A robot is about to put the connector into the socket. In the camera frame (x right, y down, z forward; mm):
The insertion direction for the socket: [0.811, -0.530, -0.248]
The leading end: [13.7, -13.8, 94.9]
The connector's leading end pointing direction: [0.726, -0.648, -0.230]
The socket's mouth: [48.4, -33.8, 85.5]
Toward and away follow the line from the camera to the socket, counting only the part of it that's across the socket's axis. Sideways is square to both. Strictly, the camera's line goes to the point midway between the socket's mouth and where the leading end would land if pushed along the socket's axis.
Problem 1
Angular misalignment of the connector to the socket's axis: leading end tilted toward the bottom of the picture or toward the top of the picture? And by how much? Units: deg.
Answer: 8.3° up

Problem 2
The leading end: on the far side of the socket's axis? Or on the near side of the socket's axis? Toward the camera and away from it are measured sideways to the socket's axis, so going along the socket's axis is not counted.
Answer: near side

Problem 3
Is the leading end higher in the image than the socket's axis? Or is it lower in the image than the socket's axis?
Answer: higher
